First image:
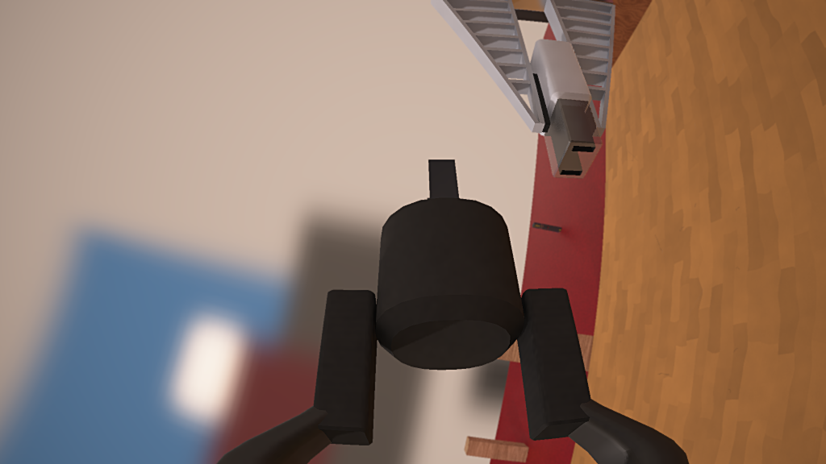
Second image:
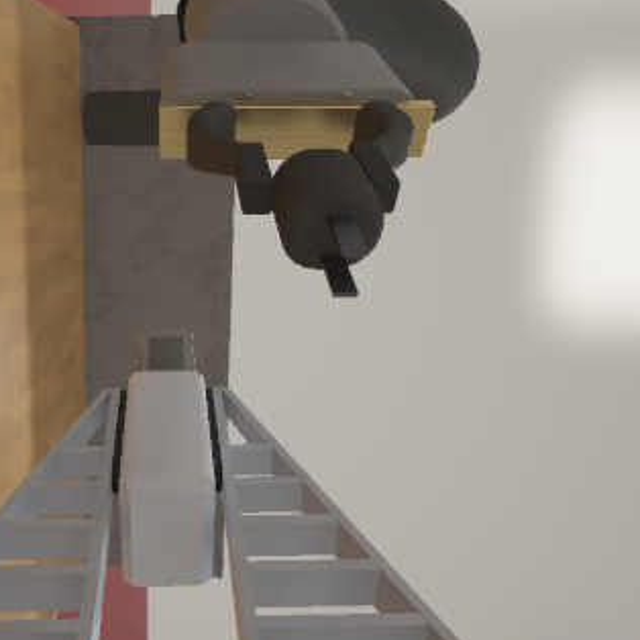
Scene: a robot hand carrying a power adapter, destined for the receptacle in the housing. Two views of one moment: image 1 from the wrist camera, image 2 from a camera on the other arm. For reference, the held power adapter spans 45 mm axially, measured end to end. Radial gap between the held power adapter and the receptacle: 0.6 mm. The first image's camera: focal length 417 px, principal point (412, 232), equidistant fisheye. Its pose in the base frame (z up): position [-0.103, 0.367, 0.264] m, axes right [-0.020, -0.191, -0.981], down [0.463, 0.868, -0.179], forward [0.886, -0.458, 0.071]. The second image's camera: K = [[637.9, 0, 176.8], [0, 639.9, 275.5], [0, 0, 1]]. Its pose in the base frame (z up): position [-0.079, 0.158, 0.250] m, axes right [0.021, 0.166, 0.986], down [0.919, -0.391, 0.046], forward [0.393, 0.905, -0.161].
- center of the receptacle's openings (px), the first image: (577, 161)
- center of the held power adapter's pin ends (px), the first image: (440, 180)
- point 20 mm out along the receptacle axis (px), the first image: (590, 215)
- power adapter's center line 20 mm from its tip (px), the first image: (444, 241)
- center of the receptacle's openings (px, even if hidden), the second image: (166, 366)
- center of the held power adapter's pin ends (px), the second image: (350, 275)
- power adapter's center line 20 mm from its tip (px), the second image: (332, 230)
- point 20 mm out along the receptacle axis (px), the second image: (165, 325)
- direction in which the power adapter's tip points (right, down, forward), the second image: [0.03, 0.61, -0.79]
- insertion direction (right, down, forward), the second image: [0.02, 0.39, -0.92]
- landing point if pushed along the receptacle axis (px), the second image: (373, 309)
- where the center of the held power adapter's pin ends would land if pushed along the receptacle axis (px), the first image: (438, 126)
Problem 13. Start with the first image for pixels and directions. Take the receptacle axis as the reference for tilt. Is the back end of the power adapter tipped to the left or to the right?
right
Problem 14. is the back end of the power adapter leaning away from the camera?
no
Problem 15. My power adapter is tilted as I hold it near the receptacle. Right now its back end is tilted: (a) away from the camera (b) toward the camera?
b
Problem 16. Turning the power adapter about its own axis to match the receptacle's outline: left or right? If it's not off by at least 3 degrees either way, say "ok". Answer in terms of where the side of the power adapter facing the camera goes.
ok
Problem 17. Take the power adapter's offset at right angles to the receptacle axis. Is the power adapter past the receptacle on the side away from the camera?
No
